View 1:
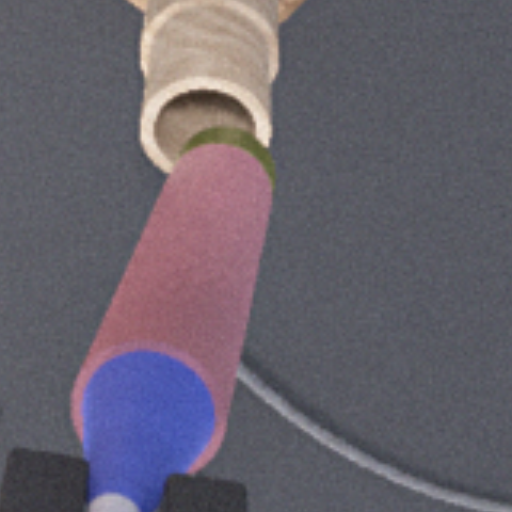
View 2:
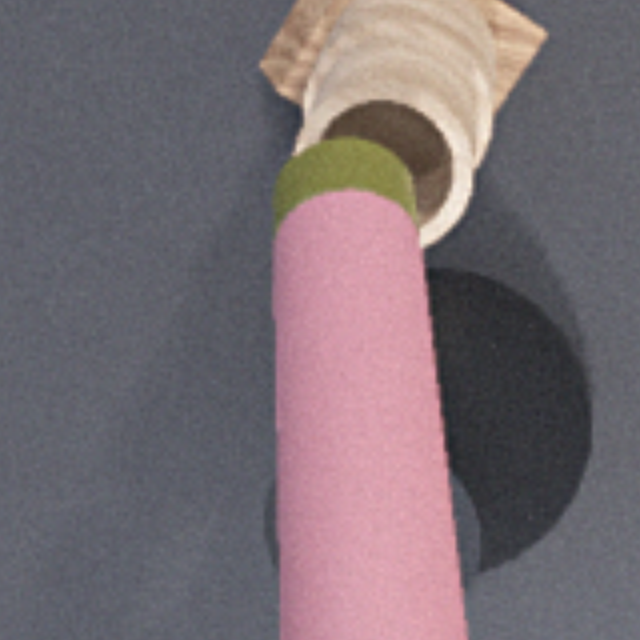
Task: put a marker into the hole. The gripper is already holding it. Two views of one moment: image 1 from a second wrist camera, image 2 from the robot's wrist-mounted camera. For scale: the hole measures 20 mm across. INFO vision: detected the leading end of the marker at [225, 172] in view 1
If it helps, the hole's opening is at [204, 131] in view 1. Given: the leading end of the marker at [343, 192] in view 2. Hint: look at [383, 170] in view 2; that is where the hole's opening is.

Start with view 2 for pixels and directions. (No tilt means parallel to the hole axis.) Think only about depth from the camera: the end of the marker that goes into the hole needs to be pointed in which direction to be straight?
Away from the camera

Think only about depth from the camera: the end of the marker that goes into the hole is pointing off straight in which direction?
Toward the camera

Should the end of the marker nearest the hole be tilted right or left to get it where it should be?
right

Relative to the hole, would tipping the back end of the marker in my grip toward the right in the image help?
No
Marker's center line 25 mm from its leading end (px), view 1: [210, 218]
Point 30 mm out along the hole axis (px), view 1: [199, 231]
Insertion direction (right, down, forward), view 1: [0.08, -0.56, 0.83]
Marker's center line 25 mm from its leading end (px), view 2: [351, 314]
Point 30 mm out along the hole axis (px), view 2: [363, 244]
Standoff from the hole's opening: 11.5 mm
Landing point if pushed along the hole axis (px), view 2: [351, 166]
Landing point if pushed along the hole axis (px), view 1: [226, 136]

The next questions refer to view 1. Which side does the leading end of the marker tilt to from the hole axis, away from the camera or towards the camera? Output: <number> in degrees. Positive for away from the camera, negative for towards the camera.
19

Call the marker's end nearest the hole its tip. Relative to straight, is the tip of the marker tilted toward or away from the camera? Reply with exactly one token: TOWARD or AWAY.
AWAY

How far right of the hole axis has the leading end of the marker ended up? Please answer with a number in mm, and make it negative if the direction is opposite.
4.3
